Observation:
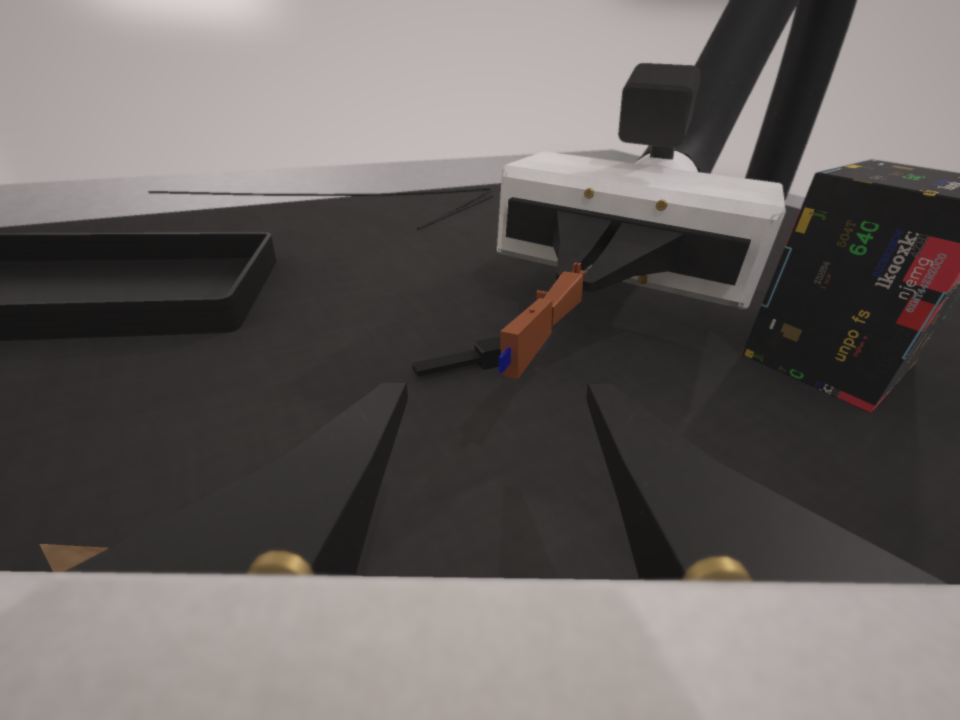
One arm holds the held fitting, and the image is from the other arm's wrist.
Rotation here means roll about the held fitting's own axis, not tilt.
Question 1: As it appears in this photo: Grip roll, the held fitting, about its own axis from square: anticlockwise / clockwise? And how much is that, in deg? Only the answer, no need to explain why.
Anticlockwise, 5°
